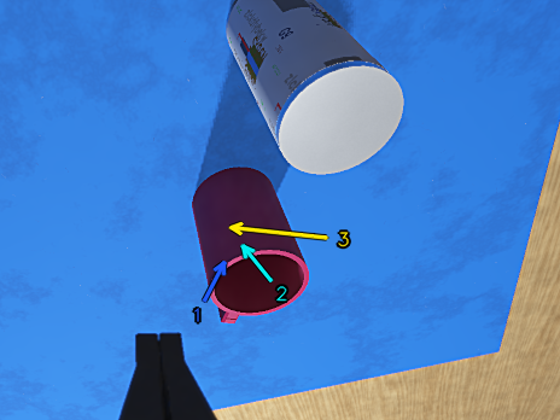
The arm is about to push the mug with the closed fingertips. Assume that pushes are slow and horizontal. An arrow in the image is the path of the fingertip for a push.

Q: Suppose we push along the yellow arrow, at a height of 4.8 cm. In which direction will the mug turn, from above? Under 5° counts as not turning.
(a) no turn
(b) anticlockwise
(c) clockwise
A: b
